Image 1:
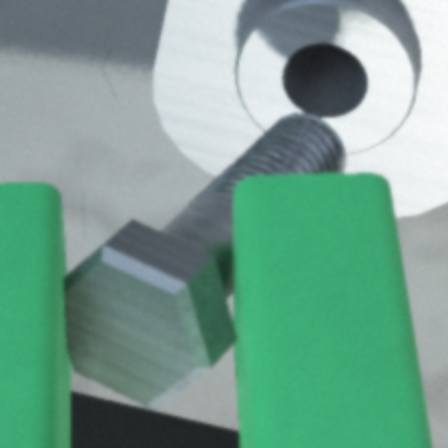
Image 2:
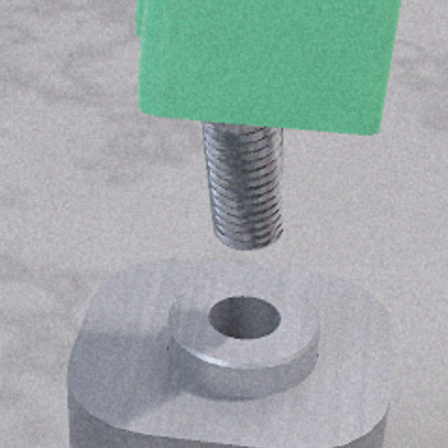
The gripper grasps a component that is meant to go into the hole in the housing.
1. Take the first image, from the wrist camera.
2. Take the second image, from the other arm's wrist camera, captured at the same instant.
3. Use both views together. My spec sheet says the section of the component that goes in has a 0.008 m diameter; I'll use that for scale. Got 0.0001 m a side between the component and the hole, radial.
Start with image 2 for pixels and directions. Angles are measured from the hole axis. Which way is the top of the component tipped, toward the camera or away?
toward
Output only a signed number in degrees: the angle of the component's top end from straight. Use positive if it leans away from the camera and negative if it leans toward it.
-17
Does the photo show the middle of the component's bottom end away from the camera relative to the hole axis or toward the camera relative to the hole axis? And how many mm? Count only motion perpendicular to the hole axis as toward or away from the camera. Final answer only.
0.0 mm
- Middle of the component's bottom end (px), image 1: (307, 151)
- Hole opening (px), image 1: (325, 81)
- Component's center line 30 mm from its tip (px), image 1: (156, 301)
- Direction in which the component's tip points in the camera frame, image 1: [0.45, -0.46, 0.77]
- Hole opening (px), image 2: (244, 317)
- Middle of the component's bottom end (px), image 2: (249, 225)
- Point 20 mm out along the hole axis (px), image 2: (253, 162)
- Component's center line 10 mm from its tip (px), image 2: (244, 159)
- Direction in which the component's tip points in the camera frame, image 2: [0.06, 0.61, 0.79]
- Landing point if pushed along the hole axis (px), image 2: (244, 317)
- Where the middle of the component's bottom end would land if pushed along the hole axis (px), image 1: (325, 80)
